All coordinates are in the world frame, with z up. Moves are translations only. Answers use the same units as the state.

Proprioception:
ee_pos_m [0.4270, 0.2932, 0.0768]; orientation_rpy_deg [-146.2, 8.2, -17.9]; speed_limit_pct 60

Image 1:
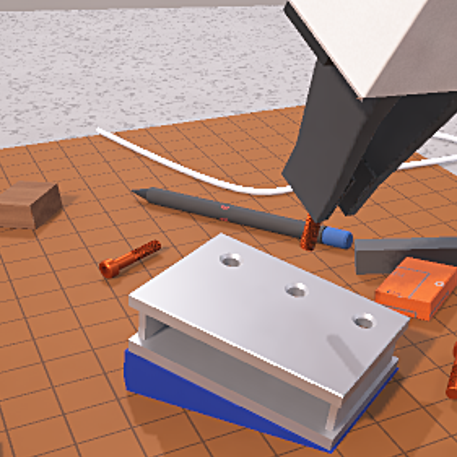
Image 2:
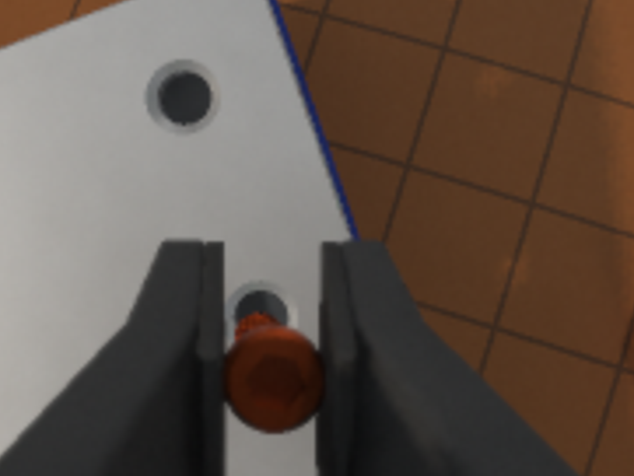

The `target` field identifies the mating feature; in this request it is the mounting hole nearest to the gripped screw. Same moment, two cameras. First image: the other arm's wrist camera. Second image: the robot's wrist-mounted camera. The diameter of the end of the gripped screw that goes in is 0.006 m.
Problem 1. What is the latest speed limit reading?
60%
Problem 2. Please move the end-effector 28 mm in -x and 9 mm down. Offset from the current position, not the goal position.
[-0.0280, 0.0000, -0.0090]
